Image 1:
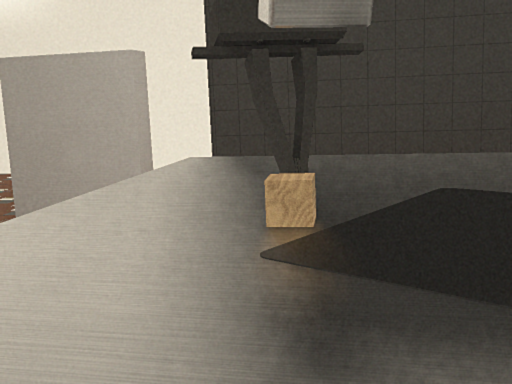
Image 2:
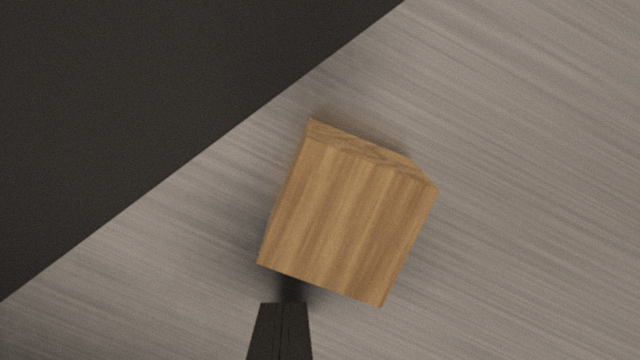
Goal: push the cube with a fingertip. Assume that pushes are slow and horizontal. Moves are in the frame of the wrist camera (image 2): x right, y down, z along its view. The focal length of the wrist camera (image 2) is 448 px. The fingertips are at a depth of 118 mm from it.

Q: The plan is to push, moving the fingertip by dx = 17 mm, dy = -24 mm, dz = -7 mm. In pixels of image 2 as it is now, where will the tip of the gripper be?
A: (353, 239)

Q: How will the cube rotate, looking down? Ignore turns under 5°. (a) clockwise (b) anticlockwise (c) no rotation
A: b

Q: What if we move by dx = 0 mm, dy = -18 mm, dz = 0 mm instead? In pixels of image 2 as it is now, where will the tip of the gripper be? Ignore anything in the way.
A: (285, 259)
